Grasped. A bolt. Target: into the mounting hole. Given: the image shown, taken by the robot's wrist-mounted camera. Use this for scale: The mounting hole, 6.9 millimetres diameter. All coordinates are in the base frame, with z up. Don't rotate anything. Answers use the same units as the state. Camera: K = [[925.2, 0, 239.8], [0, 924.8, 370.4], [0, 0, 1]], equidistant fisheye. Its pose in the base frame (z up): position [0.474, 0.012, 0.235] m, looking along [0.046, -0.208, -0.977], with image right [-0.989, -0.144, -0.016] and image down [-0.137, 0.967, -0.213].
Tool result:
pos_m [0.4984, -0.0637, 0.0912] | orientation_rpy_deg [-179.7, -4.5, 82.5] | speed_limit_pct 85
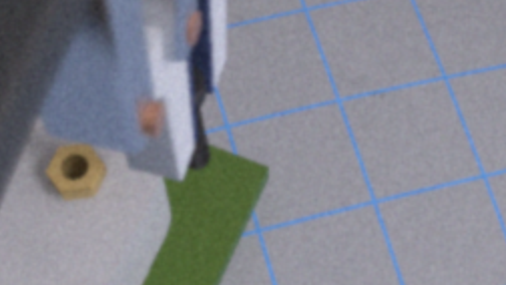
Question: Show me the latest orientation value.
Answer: [-179.7, -4.5, 82.5]
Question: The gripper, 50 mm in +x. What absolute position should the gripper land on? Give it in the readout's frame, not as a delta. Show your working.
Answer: Now at [0.4984, -0.0637, 0.0912]
Move by [0.0500, 0.0000, 0.0000]
x: 0.4984 + 0.0500 = 0.5484
y: -0.0637 + 0.0000 = -0.0637
z: 0.0912 + 0.0000 = 0.0912
=> [0.5484, -0.0637, 0.0912]
